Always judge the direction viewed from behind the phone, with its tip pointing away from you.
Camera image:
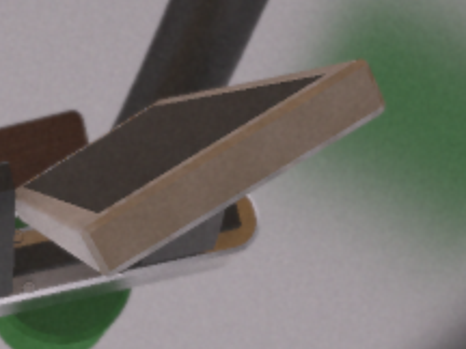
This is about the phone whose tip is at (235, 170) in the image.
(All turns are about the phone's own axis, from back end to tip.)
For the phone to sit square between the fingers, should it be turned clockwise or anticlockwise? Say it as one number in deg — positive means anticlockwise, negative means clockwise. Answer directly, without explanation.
19
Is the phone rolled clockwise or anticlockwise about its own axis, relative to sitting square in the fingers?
Clockwise
